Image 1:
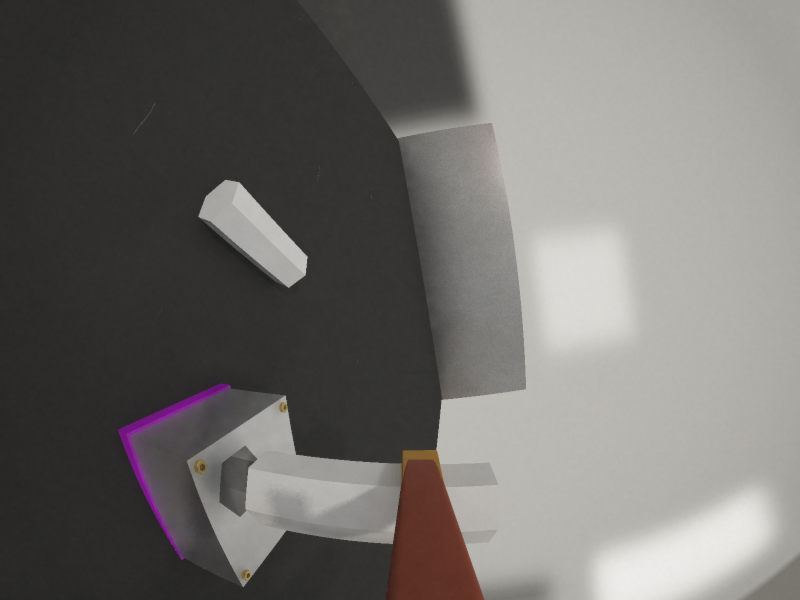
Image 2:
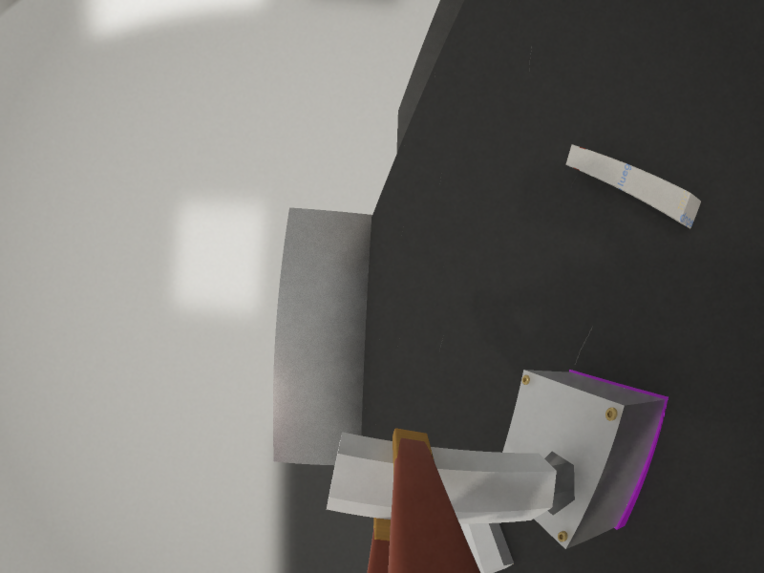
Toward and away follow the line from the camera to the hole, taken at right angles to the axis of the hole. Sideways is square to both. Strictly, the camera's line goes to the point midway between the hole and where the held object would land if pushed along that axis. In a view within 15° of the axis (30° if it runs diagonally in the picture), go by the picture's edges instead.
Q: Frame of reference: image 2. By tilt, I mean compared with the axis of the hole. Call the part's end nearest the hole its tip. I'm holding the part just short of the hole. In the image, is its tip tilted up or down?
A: Down
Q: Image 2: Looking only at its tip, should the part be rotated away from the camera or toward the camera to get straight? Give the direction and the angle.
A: Away from the camera, 4.0°
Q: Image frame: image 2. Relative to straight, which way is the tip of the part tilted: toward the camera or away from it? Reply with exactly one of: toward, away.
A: toward
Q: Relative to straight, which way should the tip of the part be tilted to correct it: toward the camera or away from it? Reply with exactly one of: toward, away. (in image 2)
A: away
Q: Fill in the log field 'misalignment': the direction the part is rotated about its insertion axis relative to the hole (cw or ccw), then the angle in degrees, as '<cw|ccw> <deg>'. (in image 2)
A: cw 3.8
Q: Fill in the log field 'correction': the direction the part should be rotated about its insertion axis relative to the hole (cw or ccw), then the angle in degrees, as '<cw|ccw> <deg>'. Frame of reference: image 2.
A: ccw 3.8
